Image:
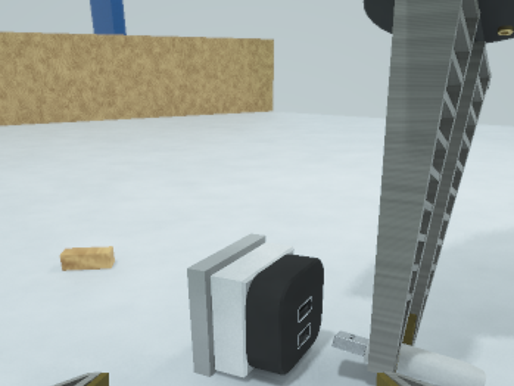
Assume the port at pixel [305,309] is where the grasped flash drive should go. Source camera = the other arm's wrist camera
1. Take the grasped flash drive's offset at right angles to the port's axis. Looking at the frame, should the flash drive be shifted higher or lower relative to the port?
Higher
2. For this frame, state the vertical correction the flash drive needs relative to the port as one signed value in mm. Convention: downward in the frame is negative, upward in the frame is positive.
+8.4 mm
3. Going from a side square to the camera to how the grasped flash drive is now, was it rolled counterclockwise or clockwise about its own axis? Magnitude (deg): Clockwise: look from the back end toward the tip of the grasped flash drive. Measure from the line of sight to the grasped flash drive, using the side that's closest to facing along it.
Counterclockwise, 12.2°
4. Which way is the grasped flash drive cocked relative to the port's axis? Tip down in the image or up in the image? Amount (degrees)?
Up, 5.0°
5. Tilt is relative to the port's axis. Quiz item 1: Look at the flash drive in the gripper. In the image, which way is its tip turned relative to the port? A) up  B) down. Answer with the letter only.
A
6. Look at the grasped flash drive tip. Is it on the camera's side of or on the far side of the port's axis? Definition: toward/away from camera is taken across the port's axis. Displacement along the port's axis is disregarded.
Far side
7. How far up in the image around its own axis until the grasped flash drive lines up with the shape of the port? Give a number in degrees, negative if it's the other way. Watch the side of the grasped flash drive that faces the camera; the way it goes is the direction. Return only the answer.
-17.3
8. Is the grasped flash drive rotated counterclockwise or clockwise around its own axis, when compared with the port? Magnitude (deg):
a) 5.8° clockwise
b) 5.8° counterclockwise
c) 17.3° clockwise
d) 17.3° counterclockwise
c
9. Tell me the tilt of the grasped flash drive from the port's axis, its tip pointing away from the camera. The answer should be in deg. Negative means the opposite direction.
-8.6
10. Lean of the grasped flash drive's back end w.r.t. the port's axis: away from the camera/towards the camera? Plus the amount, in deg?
Away, 8.6°
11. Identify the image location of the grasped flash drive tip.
(335, 338)
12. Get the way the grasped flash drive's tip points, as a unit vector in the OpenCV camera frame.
[-0.91, -0.28, 0.30]
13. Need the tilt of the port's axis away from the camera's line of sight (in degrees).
70.9°
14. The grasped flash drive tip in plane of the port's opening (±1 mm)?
No
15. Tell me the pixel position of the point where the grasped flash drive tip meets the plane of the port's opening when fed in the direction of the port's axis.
(303, 331)
